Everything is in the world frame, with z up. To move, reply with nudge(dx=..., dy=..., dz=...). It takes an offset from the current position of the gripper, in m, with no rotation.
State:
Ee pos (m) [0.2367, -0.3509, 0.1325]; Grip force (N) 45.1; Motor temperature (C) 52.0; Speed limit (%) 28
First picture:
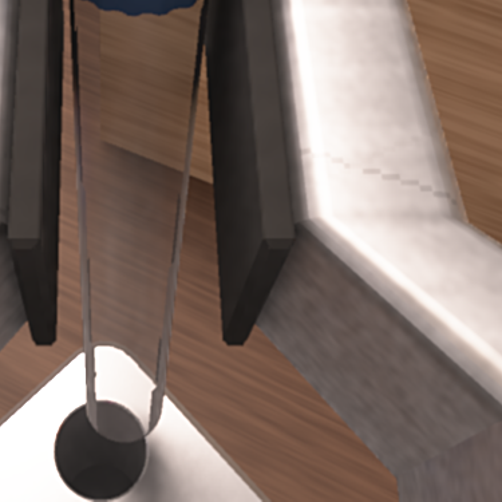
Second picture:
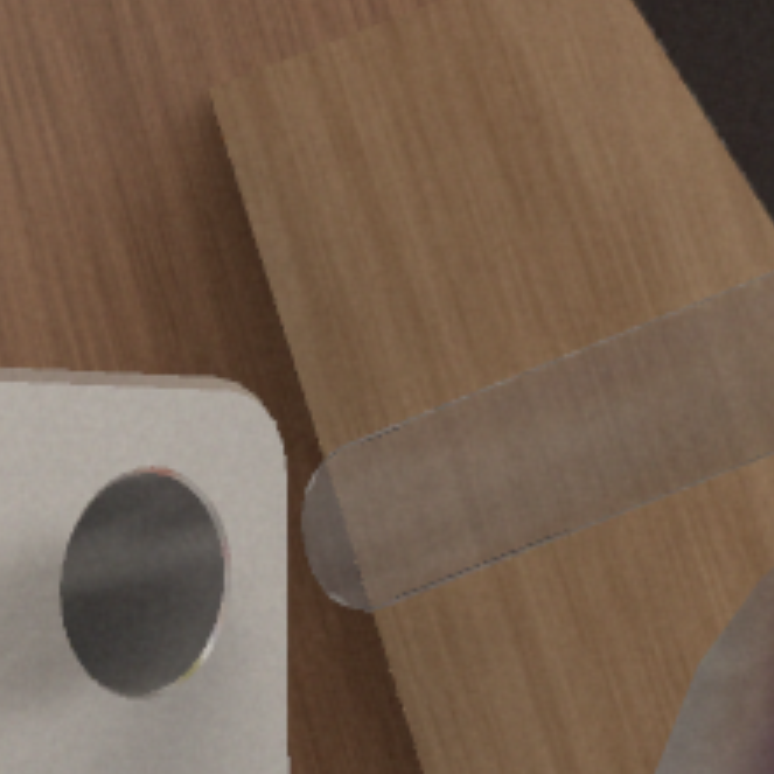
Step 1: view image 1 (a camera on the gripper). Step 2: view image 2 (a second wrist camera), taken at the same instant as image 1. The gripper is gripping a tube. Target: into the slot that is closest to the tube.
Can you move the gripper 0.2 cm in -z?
nudge(dx=0.0000, dy=0.0000, dz=-0.0020)
